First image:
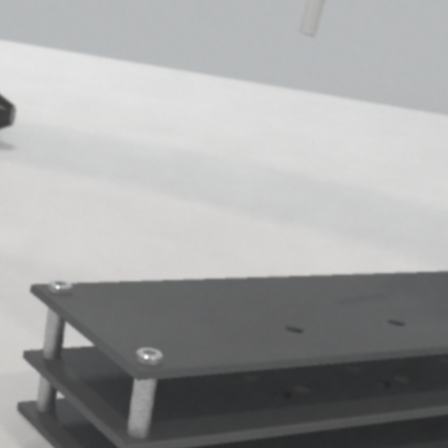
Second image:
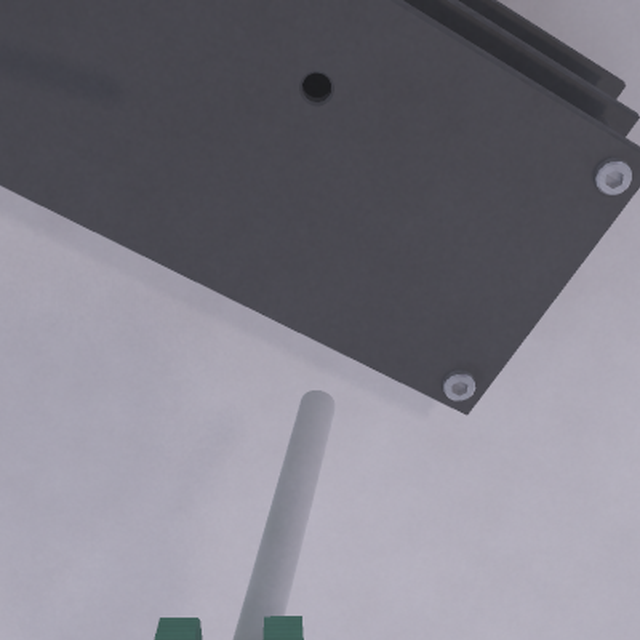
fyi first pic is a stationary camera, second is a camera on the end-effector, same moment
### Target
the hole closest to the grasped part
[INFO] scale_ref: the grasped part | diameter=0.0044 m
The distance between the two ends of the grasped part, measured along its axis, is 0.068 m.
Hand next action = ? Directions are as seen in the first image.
Tilt the grasped part's back end 5° left and 6° toward the camera, pivoting on its tip. Shift the grasped part 10.1 mm right and 3.8 mm toward the camera. Then slide it straight in.

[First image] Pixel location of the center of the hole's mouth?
(294, 329)

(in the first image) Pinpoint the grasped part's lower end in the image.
(306, 34)

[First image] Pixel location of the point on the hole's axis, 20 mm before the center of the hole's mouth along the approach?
(308, 254)

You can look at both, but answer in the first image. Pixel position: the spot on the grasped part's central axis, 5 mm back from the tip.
(312, 13)

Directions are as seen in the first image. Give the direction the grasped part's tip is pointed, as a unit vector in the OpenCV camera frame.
[-0.26, 0.94, 0.21]

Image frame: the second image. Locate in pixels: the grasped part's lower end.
(318, 404)

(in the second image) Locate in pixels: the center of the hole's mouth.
(316, 88)

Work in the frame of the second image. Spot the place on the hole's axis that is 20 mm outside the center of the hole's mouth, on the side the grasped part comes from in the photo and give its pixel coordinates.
(316, 141)

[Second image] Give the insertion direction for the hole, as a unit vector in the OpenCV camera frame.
[-0.03, -0.68, 0.73]

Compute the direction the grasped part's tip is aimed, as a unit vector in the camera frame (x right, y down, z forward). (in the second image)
[0.11, -0.64, 0.76]

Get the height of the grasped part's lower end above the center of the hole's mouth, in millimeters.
71.7

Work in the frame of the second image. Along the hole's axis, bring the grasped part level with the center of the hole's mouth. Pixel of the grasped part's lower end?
(319, 155)

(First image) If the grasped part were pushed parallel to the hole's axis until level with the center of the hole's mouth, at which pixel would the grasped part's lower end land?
(256, 317)
